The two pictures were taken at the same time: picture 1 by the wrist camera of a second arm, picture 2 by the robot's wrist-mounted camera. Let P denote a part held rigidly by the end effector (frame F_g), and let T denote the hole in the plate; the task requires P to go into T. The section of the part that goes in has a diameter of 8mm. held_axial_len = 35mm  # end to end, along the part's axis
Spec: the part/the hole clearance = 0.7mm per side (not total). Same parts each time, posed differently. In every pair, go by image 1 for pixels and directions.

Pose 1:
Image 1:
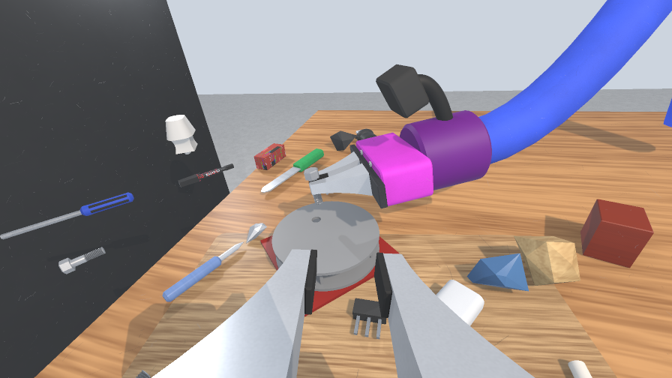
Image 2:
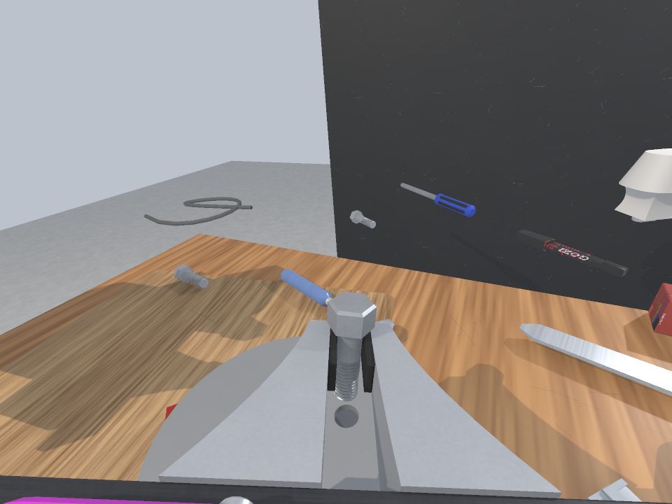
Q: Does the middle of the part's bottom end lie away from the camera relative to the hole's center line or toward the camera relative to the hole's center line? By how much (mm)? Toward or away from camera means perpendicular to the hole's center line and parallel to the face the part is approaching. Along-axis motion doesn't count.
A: away, 0.8 mm
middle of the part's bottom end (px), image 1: (318, 202)
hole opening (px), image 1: (316, 219)

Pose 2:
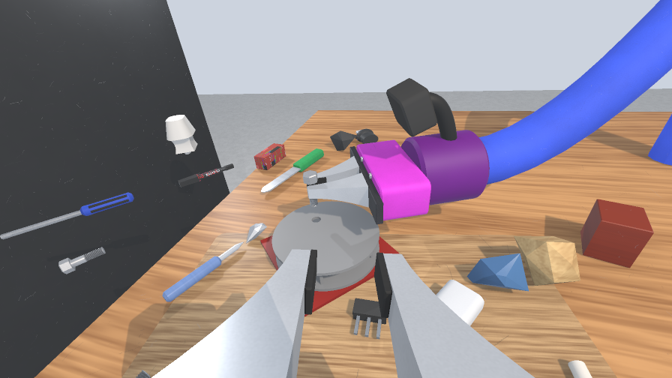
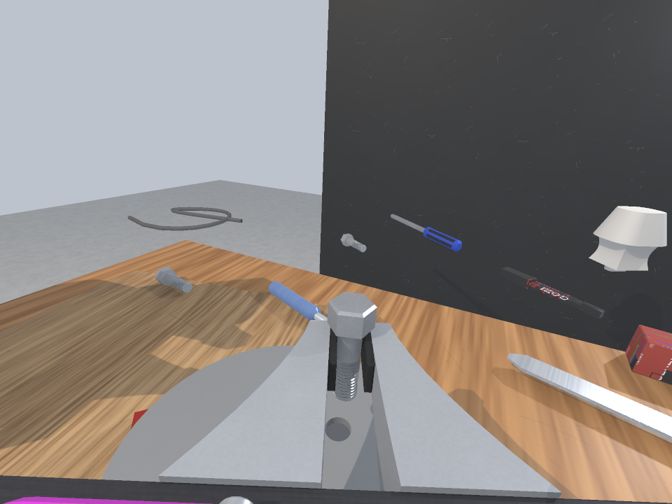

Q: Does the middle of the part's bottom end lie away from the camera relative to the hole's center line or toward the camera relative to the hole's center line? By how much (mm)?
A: away, 1.4 mm
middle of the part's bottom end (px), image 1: (314, 204)
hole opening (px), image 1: (316, 219)

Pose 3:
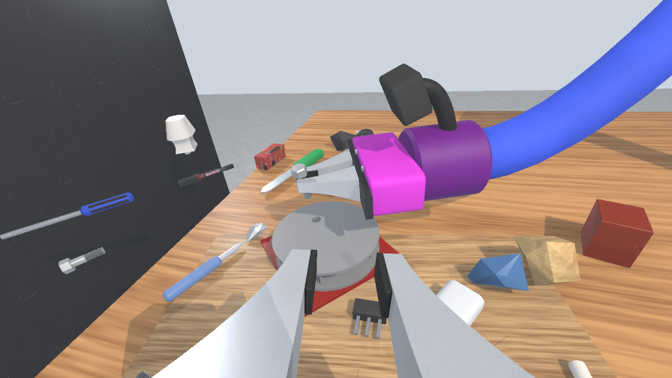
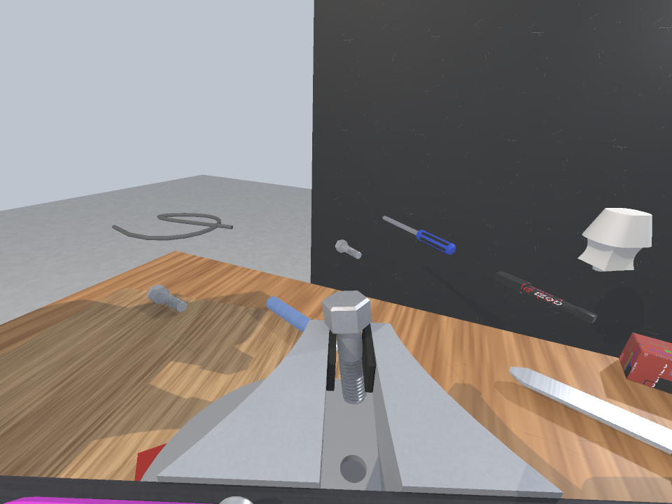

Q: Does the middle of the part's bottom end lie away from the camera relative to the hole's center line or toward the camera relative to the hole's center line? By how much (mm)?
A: toward, 1.1 mm
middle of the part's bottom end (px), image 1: (307, 196)
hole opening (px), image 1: (316, 219)

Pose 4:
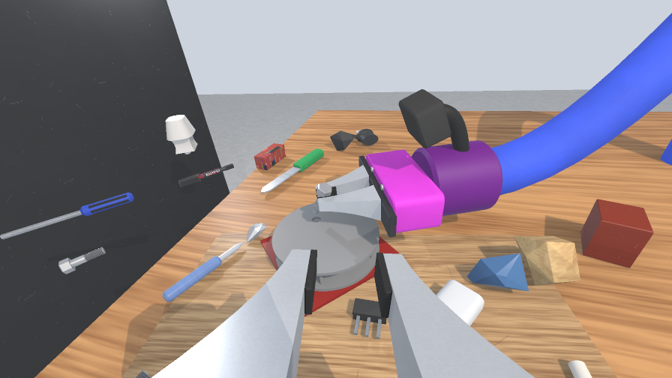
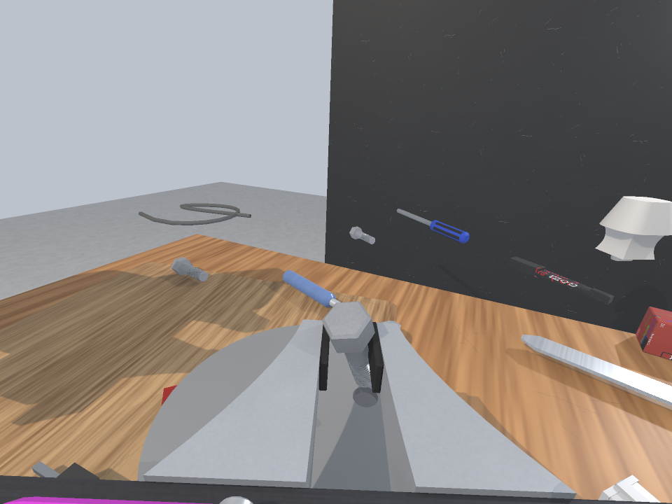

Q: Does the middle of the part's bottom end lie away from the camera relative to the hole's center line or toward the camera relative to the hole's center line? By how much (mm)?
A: toward, 0.9 mm
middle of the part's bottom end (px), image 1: (316, 211)
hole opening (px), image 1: (316, 219)

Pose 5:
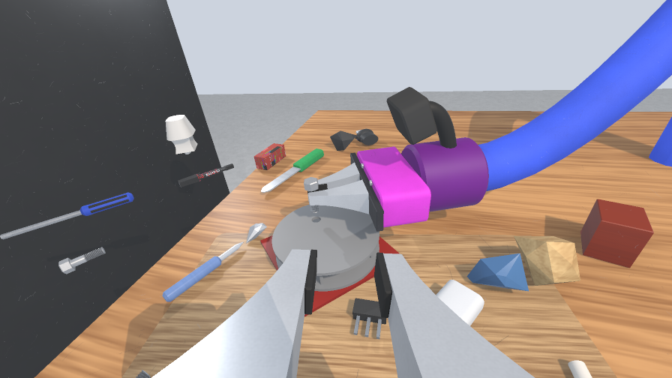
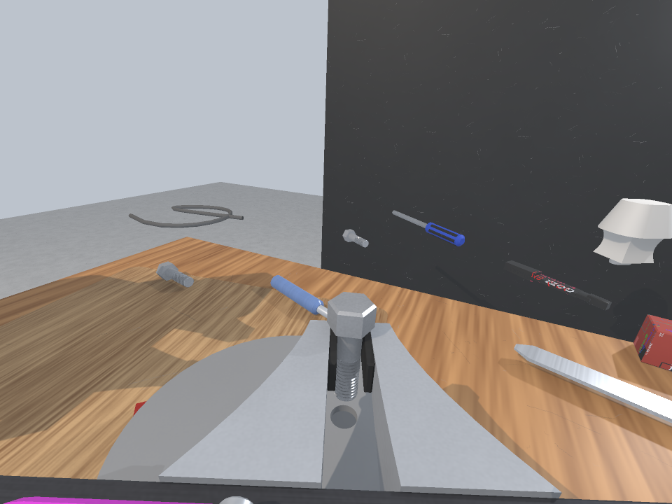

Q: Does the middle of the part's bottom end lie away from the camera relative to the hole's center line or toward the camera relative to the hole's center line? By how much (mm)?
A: 0.0 mm
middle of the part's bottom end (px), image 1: (315, 210)
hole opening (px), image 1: (316, 219)
